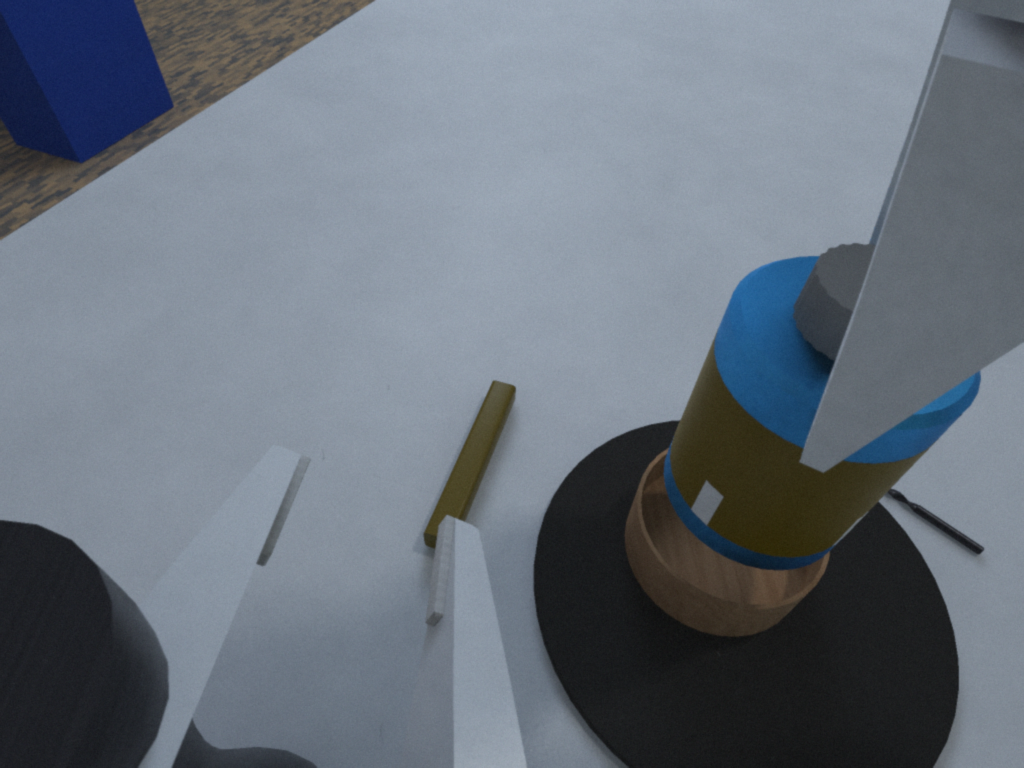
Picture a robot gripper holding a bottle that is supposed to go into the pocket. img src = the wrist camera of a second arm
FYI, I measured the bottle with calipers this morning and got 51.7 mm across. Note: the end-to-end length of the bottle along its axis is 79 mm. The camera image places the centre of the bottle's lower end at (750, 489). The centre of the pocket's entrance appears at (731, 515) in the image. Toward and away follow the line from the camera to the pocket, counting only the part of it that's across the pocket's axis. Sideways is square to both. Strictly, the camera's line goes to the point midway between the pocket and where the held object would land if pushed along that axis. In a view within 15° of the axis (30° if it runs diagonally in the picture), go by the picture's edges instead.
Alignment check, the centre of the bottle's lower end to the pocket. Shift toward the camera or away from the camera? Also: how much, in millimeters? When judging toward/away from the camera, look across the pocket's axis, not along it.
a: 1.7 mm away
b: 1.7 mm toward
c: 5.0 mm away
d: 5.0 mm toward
a

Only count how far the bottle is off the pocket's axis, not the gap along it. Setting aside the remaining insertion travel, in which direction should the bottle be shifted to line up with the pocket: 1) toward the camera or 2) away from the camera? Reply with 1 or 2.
2
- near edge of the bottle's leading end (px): (714, 547)
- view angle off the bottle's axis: 38°
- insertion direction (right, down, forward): [-0.04, 0.65, 0.76]
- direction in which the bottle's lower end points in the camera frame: [-0.04, 0.65, 0.76]
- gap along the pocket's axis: 18.3 mm
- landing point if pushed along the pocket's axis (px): (731, 519)
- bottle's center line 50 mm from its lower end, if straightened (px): (819, 378)
